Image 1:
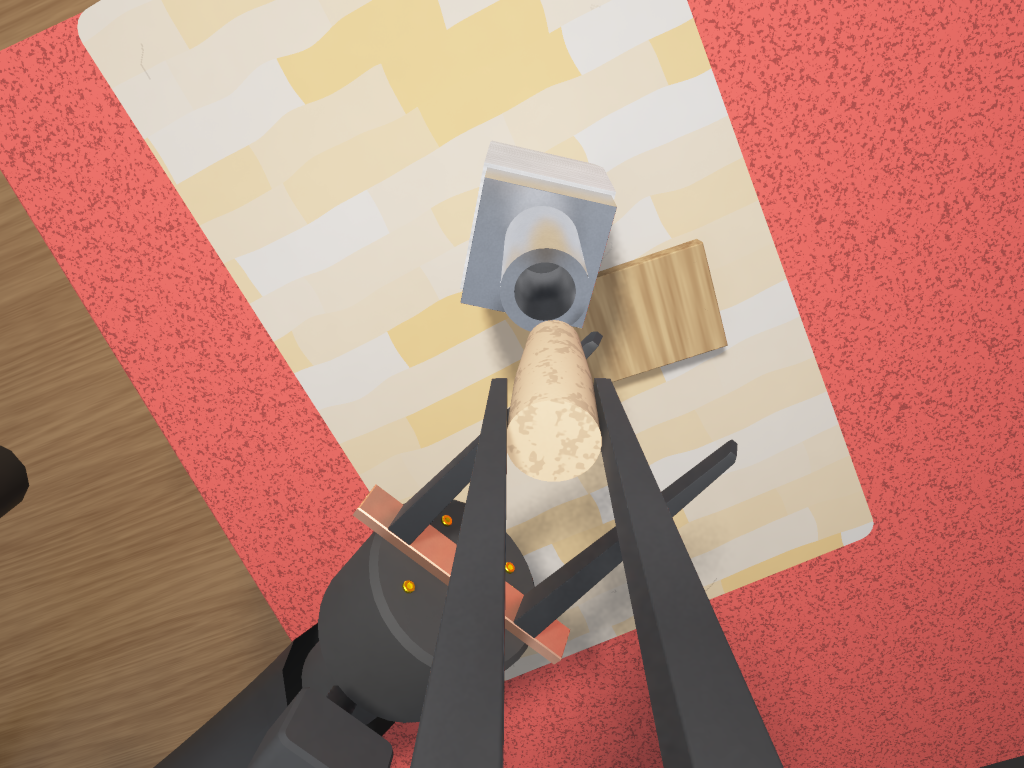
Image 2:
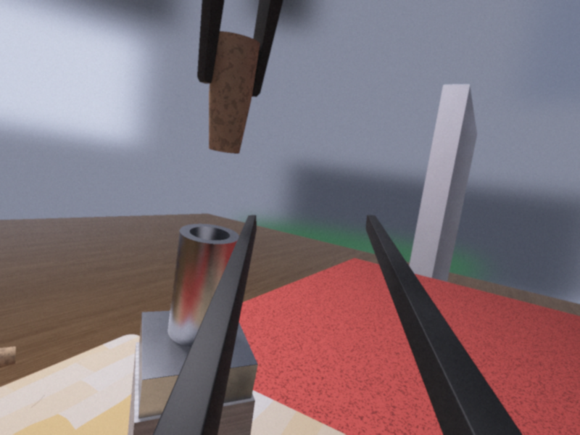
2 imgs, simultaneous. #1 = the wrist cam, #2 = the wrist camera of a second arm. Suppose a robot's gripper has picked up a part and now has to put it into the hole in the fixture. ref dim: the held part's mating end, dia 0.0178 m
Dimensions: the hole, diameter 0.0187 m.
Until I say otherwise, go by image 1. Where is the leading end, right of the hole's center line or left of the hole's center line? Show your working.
Leading end at (553, 344), hole at (544, 292)
Gap along the axis ≈ 38.9 mm
Pushed straight in, it lands at (548, 291)
Its miss has a component of 4.0 px right
Scale that way ≈ 3.31 px/mm
Offset = 4.0 / 3.31 = 1.2 mm
=> right
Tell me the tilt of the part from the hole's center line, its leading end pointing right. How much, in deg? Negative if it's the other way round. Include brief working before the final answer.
Leading end at (553, 344)
30 mm back along its center line: (553, 403)
If it were straight, that would be at (558, 402)
The difference has a component of 5.0 px left
At about 4.66 px/mm, that's 5.0 / 4.66 = 1.1 mm
Its tail end leans asin(1.1 / 30) = 2° that way, so its leading end points right
=> 2
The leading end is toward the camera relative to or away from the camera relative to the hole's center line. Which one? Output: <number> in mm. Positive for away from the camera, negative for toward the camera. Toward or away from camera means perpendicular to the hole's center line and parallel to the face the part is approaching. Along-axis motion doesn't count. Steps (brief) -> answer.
Image 1: leading end at (553, 344), hole at (544, 292)
Image 2: leading end at (224, 150), hole at (210, 233)
Let g be the gap along the axis, d the offset away from image 1's camera, and s the offset to the right in image 1
s ≈ 1.2 mm
In image 1 it looks 13.3 mm out along the axis: 0.35 g + 0.94 d - 0.01 s = 13.3
In image 2 it looks 37.0 mm out along the axis: 0.95 g - 0.28 d + 0.16 s = 37.0
Solving: g = 38.7 mm, d = -0.2 mm
=> -0.2
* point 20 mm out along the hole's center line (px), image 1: (546, 317)
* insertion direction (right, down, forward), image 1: [0.02, -0.47, 0.88]
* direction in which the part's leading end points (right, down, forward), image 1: [0.05, -0.47, 0.88]
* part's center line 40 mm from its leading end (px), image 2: (235, 53)
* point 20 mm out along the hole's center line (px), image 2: (216, 191)
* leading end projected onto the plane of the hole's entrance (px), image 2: (212, 232)
